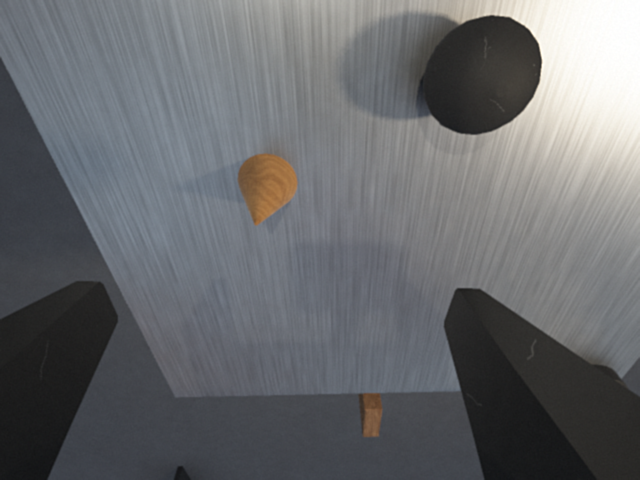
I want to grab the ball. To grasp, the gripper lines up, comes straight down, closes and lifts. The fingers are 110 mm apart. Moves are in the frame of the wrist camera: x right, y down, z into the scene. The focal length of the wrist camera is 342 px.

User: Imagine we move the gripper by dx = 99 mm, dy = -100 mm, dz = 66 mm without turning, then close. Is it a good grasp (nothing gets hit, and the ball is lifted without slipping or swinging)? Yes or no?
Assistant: Yes

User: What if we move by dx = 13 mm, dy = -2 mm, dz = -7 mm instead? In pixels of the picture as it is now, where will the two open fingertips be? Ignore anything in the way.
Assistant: (138, 298) and (499, 305)

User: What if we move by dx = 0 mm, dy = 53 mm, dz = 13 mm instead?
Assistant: (133, 438) and (435, 441)

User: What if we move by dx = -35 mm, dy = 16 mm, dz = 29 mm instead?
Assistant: (69, 327) and (338, 331)

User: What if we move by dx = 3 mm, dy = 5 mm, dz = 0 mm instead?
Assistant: (118, 317) and (457, 322)

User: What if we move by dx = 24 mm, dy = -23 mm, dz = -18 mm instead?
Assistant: (159, 225) and (560, 233)

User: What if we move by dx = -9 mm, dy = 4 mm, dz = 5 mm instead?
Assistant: (92, 308) and (416, 314)

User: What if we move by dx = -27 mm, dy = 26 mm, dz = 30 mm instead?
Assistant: (90, 351) and (357, 355)
